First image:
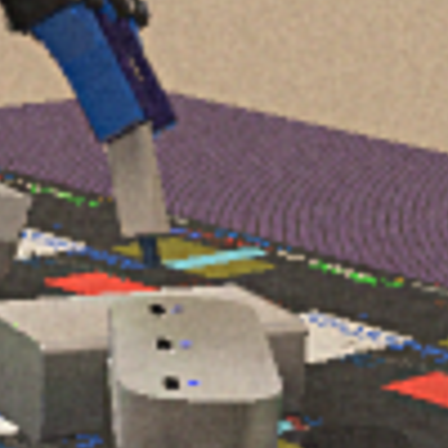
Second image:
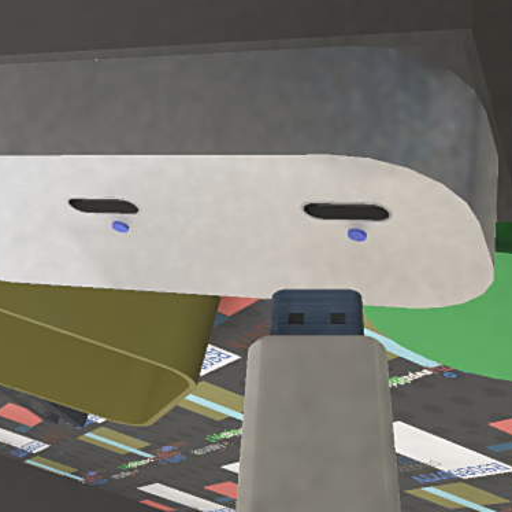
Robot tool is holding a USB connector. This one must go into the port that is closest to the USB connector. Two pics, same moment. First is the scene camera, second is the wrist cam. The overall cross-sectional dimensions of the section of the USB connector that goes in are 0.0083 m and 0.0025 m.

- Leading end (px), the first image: (153,267)
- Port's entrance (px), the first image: (157,309)
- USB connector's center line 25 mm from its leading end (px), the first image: (131,152)
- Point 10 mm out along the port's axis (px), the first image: (159,264)
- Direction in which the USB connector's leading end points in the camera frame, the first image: [0.19, 0.98, 0.12]
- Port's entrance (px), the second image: (345,211)
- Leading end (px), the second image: (316,296)
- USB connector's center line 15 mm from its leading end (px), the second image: (317,462)
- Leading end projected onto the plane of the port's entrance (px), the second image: (334,203)
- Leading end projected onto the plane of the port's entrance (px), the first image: (151,310)

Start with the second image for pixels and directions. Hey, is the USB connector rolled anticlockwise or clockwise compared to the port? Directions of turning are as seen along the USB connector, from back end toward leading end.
Clockwise

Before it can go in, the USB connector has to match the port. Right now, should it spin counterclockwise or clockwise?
counterclockwise

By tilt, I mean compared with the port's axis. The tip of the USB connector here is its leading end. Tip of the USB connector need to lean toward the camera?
Yes

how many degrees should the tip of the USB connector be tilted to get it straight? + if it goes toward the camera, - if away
+18°

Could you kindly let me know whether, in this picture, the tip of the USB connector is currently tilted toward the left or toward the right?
The tip is tilted toward the left.

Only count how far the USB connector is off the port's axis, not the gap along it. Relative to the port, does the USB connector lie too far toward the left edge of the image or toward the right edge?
It lies too far toward the left edge.

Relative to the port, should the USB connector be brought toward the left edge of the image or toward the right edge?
It should be brought toward the right edge.

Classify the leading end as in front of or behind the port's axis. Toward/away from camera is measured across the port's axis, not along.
In front
